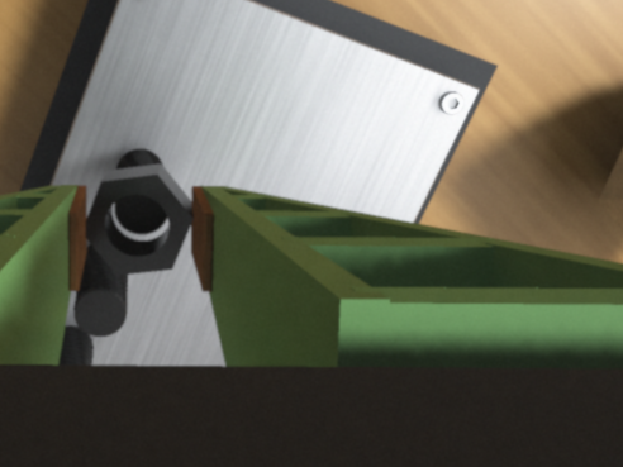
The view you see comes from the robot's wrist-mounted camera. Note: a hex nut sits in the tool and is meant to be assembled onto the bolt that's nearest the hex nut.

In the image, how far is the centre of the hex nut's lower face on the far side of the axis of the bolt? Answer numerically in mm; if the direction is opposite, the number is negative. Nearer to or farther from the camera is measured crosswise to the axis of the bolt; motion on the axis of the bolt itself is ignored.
0
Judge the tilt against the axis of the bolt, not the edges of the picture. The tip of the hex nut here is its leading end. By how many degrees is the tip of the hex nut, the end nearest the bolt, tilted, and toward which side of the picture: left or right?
6° to the right
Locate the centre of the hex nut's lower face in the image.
(141, 211)
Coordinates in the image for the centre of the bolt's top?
(142, 209)
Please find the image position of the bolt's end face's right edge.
(169, 208)
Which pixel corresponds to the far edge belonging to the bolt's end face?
(143, 235)
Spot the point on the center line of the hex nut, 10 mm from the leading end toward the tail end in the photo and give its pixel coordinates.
(136, 225)
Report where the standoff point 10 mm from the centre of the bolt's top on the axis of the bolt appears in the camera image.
(142, 225)
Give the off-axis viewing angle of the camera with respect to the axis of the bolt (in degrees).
19 degrees
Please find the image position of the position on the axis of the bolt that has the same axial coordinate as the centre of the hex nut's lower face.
(142, 211)
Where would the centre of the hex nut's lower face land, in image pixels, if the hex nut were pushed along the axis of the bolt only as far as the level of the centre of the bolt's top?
(141, 209)
